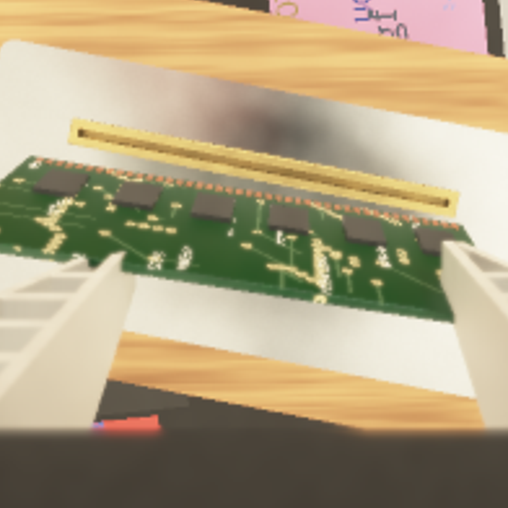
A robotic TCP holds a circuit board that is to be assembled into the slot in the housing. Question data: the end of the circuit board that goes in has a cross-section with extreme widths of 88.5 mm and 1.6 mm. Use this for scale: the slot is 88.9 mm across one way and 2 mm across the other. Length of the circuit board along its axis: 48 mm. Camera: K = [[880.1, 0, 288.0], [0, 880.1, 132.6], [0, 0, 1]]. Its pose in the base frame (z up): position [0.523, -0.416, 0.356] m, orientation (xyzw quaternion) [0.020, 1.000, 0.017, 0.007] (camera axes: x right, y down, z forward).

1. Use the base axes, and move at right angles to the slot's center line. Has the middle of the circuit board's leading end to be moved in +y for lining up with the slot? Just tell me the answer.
No
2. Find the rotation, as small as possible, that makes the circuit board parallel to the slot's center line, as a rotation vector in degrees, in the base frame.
[11, 0, 0]
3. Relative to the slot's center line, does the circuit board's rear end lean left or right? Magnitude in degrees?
Right, 1°
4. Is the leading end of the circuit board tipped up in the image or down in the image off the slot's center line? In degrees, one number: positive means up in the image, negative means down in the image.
11
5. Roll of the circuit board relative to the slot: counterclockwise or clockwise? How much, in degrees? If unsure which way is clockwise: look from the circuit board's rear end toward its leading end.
Counterclockwise, 1°
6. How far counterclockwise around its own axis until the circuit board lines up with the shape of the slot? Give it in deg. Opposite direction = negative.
-1
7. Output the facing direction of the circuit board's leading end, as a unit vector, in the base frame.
[0.01, -0.18, -0.98]
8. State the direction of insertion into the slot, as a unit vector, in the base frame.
[0.00, 0.00, -1.00]
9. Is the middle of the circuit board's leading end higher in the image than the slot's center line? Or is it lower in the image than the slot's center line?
Lower
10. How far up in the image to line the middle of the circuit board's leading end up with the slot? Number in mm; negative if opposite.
3.1
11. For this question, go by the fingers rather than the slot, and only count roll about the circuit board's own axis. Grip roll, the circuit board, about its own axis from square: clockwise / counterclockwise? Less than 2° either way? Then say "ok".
Clockwise
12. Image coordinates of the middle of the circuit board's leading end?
[247, 193]
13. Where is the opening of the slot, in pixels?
[263, 167]
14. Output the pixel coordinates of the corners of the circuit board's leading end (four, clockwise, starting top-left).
[41, 156], [451, 222], [450, 229], [40, 164]
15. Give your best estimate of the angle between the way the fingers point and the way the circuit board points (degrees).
0°
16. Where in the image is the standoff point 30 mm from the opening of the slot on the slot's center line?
[256, 178]
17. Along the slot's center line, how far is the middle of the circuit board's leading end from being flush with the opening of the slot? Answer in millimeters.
Can't tell exactly when looking along the axis: about 11 to 33 mm. A look from the side would settle it.
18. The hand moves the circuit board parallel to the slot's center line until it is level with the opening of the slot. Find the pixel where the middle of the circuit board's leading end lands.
[255, 181]
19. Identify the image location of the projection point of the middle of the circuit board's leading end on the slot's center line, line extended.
[257, 178]
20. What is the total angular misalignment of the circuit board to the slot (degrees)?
11°
